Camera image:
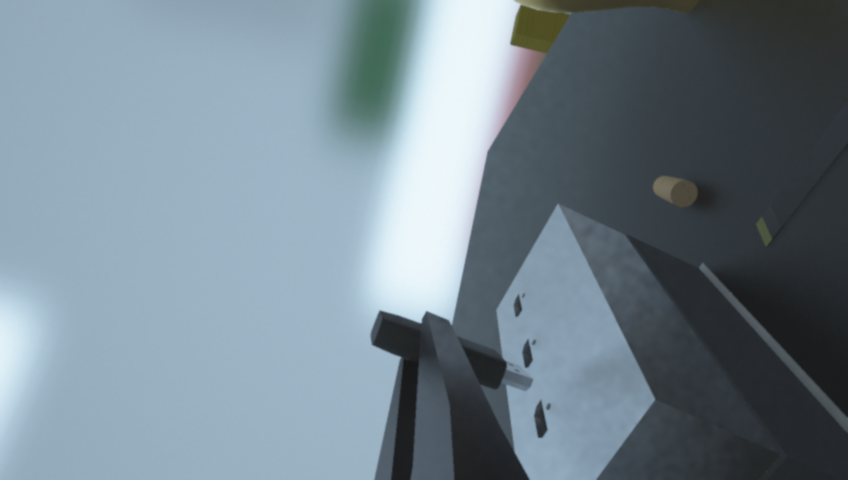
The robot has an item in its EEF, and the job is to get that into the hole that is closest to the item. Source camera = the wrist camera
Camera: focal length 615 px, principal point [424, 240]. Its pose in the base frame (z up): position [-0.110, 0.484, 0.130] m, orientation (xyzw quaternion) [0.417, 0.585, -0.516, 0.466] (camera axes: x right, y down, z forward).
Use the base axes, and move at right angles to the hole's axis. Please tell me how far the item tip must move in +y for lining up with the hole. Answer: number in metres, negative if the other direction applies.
0.000
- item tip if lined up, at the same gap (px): [510, 407]
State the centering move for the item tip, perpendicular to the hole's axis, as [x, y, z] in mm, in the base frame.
[9.3, 0.1, 2.0]
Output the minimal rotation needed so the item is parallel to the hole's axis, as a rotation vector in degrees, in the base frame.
[2, -3, 1]
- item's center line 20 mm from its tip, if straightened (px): [463, 353]
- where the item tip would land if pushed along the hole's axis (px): [554, 392]
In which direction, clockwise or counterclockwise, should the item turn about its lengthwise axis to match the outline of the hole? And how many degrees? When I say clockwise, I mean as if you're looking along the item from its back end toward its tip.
20° clockwise
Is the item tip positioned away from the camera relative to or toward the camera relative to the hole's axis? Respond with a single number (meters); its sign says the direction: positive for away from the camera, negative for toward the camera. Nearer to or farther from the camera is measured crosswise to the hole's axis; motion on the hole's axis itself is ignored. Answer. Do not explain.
-0.003
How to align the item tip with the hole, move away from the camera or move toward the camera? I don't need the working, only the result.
away
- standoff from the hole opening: 0.010 m
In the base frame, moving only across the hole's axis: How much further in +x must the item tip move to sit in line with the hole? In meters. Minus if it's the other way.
0.009
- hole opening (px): [540, 420]
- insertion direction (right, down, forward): [0.91, 0.41, 0.11]
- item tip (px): [524, 379]
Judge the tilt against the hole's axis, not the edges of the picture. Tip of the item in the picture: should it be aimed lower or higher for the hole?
lower
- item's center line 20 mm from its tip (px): [462, 357]
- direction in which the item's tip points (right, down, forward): [0.93, 0.35, 0.14]
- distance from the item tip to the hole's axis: 0.010 m
